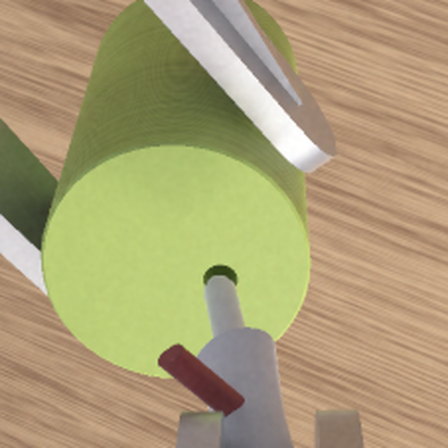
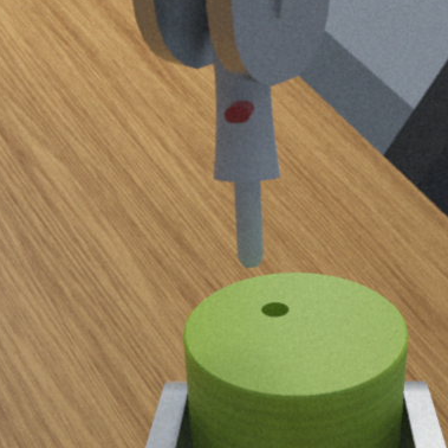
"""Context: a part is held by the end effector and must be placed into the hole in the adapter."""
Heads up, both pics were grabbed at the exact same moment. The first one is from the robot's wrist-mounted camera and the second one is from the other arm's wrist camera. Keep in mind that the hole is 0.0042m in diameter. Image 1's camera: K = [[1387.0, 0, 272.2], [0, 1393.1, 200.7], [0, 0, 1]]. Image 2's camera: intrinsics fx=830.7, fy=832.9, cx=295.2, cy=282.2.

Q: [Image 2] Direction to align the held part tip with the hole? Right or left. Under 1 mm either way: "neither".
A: Right

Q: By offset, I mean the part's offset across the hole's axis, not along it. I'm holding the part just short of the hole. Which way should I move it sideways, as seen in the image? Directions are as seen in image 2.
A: Right.

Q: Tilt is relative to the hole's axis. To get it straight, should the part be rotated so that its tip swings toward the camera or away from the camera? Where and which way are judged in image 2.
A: Away from the camera

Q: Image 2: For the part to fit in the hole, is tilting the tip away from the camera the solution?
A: Yes

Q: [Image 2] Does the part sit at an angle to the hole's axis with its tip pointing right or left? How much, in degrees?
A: Right, 1 degree

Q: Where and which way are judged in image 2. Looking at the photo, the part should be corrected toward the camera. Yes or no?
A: No
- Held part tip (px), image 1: (217, 283)
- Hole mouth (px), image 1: (220, 279)
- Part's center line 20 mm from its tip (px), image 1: (247, 409)
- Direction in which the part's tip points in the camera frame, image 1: [-0.18, -0.59, 0.79]
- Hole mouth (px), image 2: (275, 309)
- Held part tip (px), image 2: (250, 265)
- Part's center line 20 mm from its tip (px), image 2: (244, 118)
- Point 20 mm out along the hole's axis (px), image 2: (273, 185)
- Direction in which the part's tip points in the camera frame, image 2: [0.03, 0.96, 0.28]
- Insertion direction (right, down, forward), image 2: [0.00, 0.86, 0.51]
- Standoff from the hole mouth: 9.7 mm
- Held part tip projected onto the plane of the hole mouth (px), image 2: (252, 324)
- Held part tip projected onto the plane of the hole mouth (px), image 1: (220, 242)

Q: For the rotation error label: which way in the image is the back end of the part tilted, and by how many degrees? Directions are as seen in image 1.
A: Right, 10°

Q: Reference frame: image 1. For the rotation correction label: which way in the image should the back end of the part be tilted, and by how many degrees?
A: Left, 10°
